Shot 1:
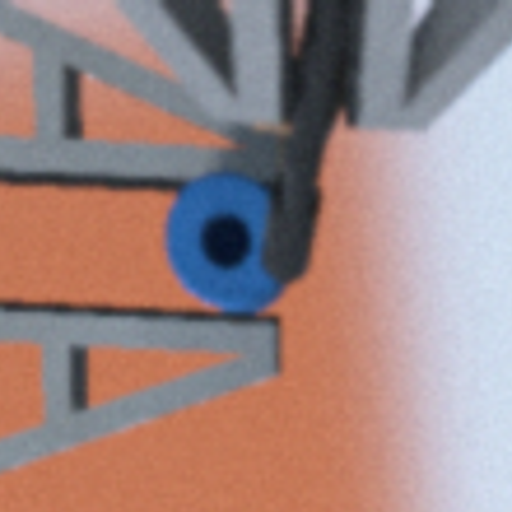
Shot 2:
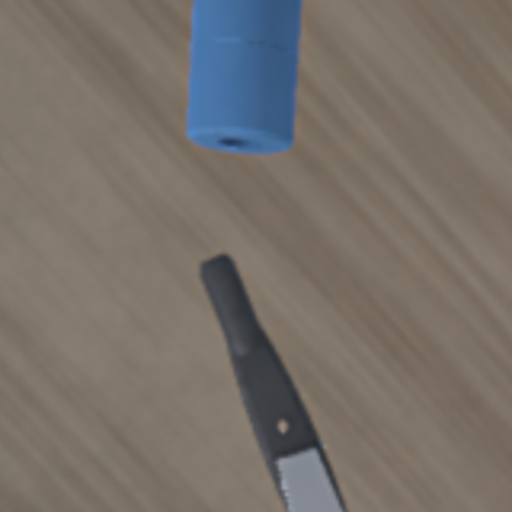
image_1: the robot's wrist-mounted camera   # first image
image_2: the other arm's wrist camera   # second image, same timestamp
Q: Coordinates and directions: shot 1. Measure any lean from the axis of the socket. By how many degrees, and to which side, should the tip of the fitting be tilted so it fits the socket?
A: 7° to the right

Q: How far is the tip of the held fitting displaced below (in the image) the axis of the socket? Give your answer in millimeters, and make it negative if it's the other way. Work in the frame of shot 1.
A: 2.3

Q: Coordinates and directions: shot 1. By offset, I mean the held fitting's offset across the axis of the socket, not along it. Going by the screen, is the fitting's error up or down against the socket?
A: The error is down on the screen.

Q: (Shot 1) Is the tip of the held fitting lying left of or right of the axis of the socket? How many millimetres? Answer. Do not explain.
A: Right, 4.7 mm

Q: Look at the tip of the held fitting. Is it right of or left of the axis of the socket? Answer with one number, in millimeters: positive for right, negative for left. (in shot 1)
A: 4.7

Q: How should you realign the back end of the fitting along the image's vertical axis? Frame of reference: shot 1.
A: Tilt it down

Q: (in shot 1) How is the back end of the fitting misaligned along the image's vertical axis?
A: Tilted up

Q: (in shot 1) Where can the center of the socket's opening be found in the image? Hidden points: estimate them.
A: [226, 239]

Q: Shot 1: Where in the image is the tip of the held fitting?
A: [284, 266]

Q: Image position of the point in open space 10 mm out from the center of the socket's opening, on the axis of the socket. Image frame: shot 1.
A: [220, 232]

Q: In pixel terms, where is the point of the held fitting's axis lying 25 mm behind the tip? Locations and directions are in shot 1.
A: [319, 56]

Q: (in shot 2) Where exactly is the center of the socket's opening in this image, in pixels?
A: [240, 143]

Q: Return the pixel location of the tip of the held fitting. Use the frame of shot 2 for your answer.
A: [212, 257]

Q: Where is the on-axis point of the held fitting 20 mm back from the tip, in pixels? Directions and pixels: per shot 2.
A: [290, 444]

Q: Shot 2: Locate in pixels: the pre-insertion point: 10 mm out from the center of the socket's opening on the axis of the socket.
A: [234, 253]

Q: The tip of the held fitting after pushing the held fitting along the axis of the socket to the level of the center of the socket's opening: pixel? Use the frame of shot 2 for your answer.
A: [217, 151]

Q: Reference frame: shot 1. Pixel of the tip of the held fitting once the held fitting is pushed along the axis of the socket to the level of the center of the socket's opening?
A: [286, 271]

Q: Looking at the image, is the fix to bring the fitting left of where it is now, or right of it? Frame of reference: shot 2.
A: The fix is to bring it right.

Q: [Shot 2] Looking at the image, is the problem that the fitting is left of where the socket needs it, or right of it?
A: It's left of it.
